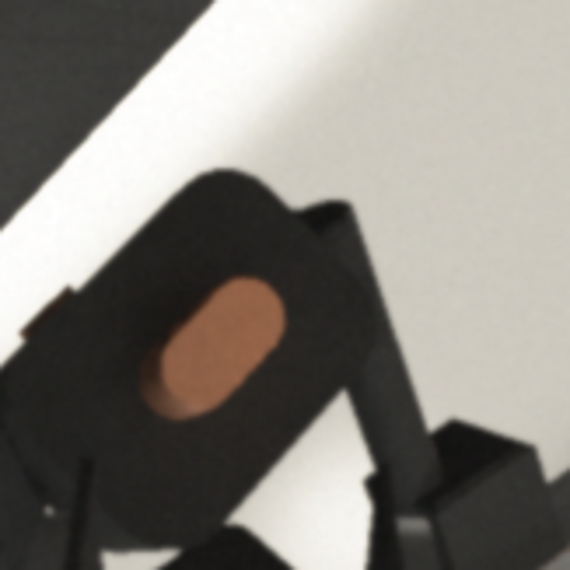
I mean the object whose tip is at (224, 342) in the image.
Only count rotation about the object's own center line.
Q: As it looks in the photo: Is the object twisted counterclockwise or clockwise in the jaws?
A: counterclockwise
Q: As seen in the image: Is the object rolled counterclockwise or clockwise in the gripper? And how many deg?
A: 15 degrees counterclockwise
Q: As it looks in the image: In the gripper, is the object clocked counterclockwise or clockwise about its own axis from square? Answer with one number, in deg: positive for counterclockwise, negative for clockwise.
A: 15
